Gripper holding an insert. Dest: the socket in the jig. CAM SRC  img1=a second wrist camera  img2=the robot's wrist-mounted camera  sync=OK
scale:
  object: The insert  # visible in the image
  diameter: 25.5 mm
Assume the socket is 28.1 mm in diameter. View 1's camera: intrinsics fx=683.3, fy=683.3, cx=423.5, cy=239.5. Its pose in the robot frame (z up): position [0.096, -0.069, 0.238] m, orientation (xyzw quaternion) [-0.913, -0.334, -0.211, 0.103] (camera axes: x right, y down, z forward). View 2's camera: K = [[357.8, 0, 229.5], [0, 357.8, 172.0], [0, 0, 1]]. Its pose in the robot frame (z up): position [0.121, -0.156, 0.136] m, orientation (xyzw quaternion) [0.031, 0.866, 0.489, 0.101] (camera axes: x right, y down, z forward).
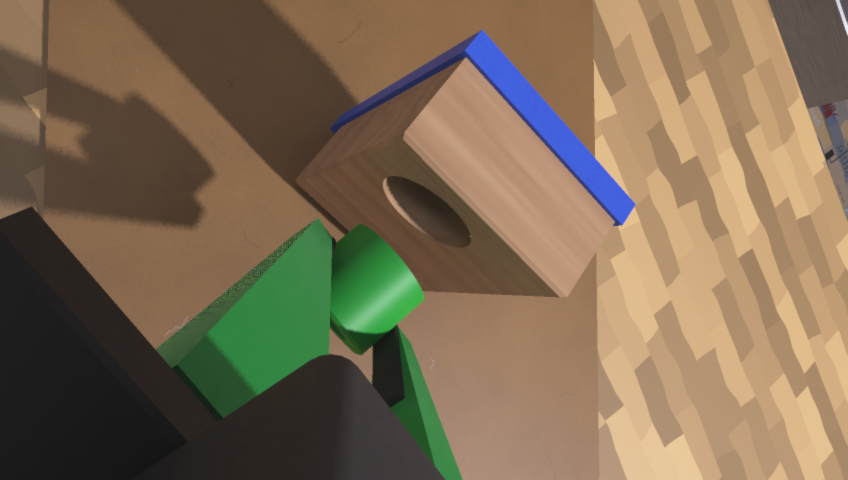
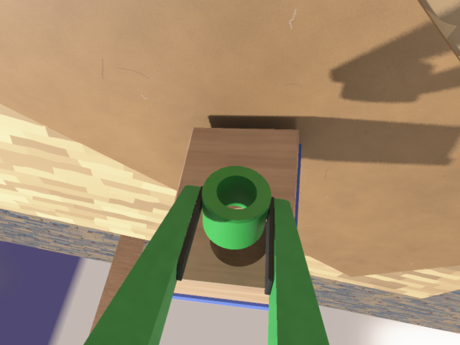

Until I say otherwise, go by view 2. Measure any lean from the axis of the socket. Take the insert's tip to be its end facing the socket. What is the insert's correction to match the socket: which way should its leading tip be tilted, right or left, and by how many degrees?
Right, 12 degrees

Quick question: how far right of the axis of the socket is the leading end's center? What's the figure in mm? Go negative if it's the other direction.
-0.4

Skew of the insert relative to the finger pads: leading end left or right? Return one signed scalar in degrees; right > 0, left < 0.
1
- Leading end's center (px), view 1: (390, 263)
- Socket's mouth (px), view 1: (426, 213)
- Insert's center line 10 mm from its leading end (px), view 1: (360, 288)
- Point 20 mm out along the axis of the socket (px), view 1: (381, 271)
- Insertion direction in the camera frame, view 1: [0.57, -0.76, 0.33]
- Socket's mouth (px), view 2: (240, 235)
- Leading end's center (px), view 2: (233, 220)
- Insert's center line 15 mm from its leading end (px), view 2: (235, 201)
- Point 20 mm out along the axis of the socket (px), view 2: (233, 217)
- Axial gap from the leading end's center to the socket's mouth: 16.8 mm
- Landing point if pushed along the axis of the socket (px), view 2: (239, 236)
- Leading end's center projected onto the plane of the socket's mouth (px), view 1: (427, 214)

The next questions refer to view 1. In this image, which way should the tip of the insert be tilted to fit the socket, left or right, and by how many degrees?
Left, 12 degrees

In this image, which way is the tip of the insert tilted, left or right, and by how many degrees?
Right, 12 degrees
